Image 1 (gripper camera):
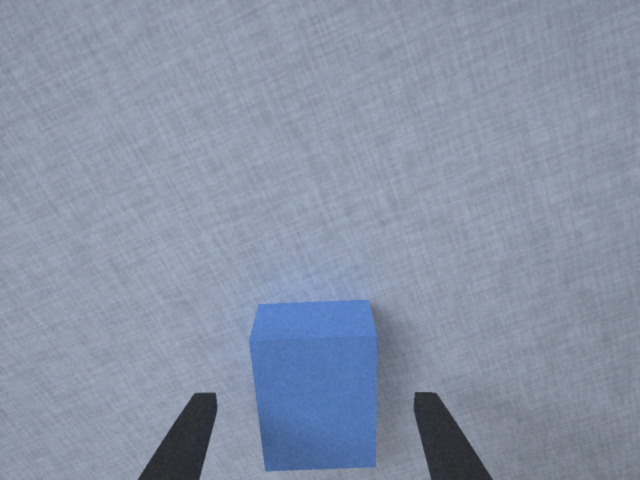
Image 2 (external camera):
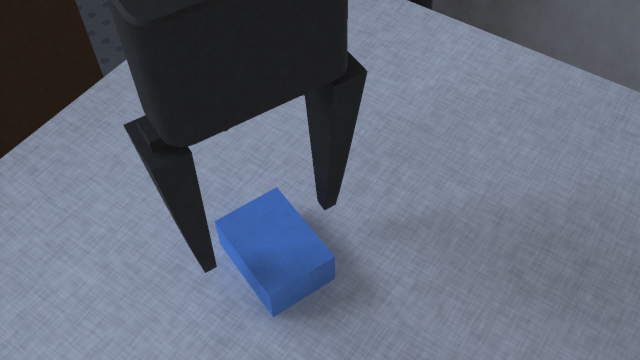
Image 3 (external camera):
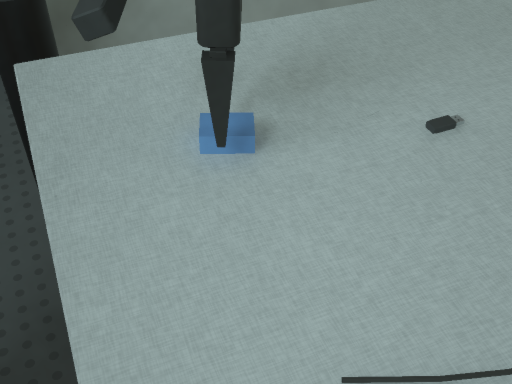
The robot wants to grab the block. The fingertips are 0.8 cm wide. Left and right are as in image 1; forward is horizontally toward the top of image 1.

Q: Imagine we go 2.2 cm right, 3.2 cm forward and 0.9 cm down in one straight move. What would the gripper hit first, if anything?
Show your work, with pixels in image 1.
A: Path of the gripper's tip: (315, 399) to (386, 298)
Height above the table: 2.2 cm to 1.3 cm
After 2.2 cm, a finger hits the block at (250, 341).
Answer: The block
